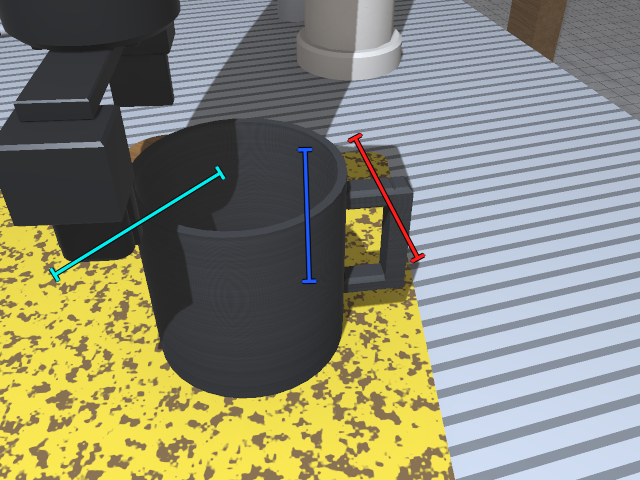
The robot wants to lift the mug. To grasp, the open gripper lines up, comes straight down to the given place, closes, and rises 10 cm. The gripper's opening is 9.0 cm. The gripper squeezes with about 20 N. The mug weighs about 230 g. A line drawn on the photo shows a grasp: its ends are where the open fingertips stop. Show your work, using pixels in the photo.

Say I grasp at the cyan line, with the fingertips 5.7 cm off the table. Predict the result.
Open fingertips: [54, 274] and [220, 172]
Way in: a finger hits the mug at [243, 120].
Answer: A finger hits the mug on the way in.
